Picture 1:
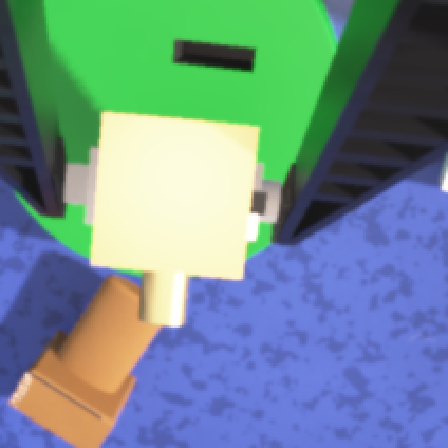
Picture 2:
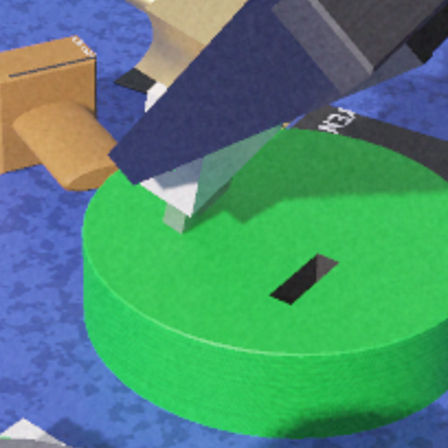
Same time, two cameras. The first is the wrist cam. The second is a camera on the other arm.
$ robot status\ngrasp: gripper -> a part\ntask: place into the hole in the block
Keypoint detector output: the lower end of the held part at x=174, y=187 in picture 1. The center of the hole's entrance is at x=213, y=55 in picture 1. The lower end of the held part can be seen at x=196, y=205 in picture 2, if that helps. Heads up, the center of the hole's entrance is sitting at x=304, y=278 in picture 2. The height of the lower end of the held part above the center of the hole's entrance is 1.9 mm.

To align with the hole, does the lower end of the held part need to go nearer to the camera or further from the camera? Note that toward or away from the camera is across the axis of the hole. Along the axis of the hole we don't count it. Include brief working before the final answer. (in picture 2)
Tip at x=196, y=205, hole at x=304, y=278
Gap along the axis ≈ 1.9 mm
Pushed straight in, it lands at x=196, y=214
Its miss has a component of 58.5 px further from the camera
Scale that way ≈ 3.19 px/mm
Offset = 58.5 / 3.19 = 18.3 mm
So: nearer

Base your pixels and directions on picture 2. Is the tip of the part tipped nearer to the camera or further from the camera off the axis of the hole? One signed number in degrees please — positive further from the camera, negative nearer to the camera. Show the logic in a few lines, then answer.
If it were straight, the part would be seen about 57° from end-on
It's seen about 41° from end-on
Its rear end leans 57 - 41 = 16° nearer to the camera, so its tip points further from the camera
So: 16

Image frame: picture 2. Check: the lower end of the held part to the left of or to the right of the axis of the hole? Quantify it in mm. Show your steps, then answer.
Tip at x=196, y=205, hole at x=304, y=278
Gap along the axis ≈ 1.9 mm
Pushed straight in, it lands at x=196, y=214
Its miss has a component of 110.7 px to the left
Scale that way ≈ 5.62 px/mm
Offset = 110.7 / 5.62 = 19.7 mm
So: left, 19.7 mm

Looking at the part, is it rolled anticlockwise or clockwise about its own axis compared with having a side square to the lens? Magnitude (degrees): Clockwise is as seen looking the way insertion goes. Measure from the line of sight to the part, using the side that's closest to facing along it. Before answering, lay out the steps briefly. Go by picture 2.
Across its tip, its midline runs from x=188, y=200 to x=205, y=211
Square to the camera, that would run from x=186, y=203 to x=207, y=208
So it's rolled about 26° clockwise
So: clockwise, 26 degrees

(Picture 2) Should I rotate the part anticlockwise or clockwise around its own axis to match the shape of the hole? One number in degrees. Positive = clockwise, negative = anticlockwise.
1

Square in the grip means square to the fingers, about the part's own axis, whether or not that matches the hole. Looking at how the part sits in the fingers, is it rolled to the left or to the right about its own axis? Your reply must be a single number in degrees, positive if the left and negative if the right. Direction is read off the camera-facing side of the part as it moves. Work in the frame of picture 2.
-1

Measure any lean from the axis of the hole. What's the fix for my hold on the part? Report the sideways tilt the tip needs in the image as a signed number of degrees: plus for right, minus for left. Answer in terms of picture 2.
8°

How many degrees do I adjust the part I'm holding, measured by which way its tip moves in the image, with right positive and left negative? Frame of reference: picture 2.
8°
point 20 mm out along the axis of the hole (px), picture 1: x=196, y=71
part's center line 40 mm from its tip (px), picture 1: x=173, y=194
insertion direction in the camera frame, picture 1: [0.21, -0.41, 0.89]
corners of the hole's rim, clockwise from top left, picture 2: x=268, y=295, x=317, y=252, x=340, y=262, x=290, y=305
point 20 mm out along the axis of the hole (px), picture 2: x=311, y=180
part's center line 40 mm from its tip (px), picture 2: x=231, y=50
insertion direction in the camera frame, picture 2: [0.01, 0.87, 0.49]
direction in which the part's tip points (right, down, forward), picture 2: [-0.10, 0.69, 0.72]
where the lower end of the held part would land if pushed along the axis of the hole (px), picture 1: x=175, y=185
